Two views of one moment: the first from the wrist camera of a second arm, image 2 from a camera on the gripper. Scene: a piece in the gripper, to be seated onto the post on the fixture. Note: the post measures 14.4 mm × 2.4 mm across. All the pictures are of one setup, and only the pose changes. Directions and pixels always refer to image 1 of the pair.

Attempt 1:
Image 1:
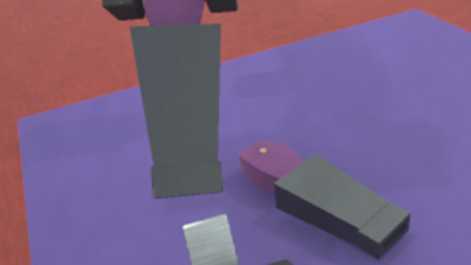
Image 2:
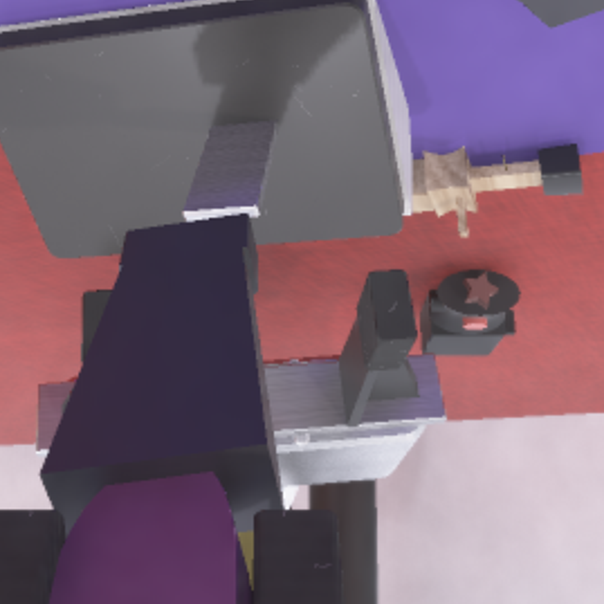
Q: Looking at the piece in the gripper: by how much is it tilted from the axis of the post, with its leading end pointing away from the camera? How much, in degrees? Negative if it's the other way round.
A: -4

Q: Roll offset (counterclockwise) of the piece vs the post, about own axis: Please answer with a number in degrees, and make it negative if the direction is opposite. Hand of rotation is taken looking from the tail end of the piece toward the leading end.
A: -2
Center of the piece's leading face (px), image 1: (188, 194)
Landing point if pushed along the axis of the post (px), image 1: (194, 221)

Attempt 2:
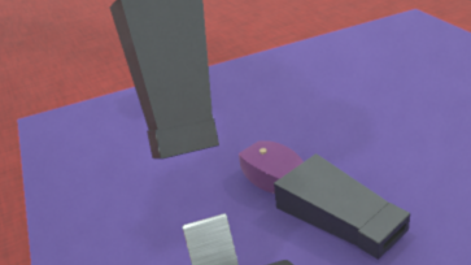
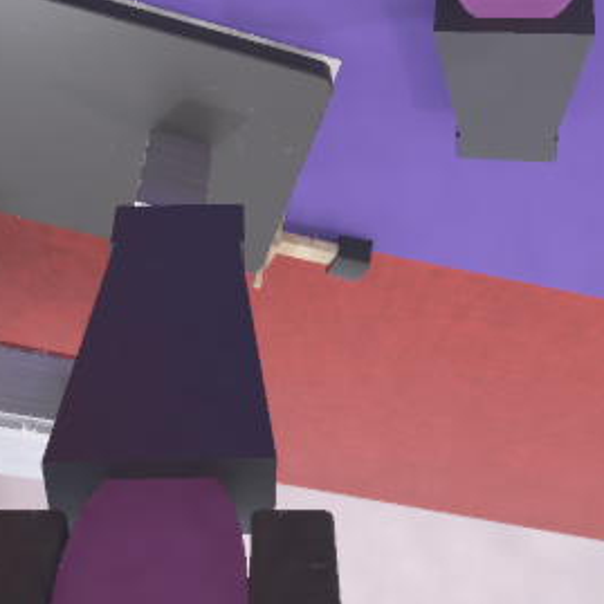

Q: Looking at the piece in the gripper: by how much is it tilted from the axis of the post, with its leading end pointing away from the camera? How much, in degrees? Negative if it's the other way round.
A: +1

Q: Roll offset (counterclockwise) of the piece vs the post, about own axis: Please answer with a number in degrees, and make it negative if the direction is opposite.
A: +17
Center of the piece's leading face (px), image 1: (186, 152)
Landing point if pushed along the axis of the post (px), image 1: (200, 211)

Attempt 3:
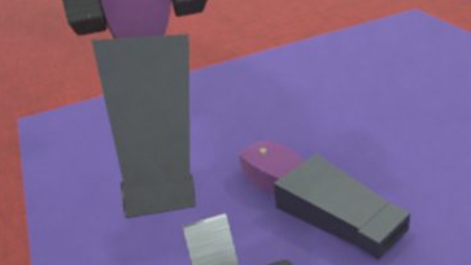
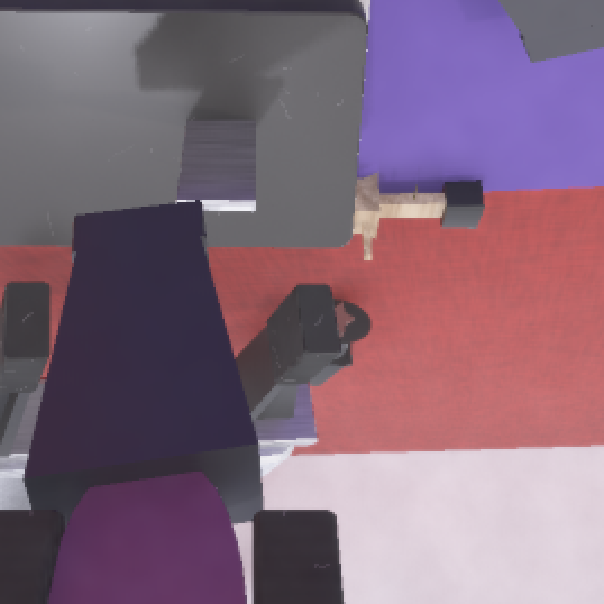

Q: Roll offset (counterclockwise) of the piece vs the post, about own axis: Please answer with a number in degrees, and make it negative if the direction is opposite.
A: +4
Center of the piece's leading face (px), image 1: (159, 210)
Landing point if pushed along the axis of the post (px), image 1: (165, 230)

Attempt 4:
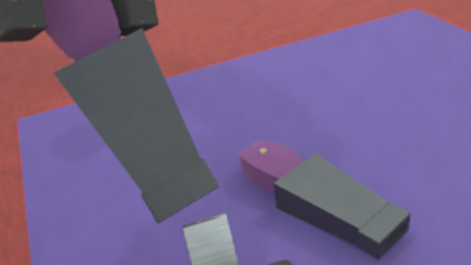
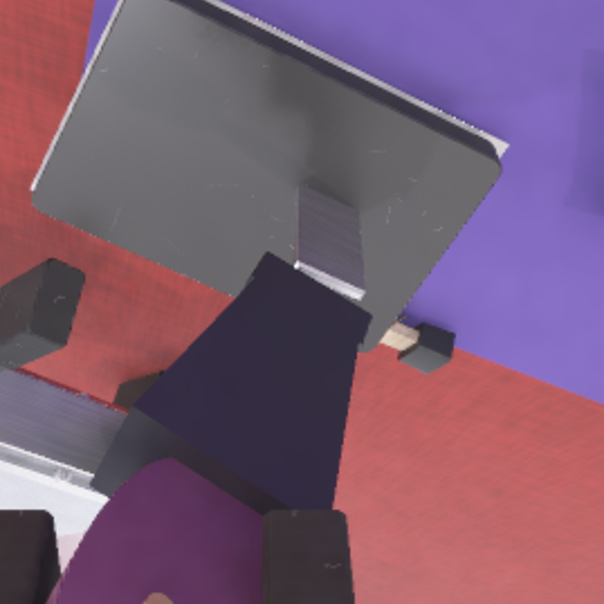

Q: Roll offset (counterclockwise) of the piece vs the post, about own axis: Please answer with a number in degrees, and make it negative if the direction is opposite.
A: +2
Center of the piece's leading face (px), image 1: (188, 203)
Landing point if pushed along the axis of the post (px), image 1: (193, 223)
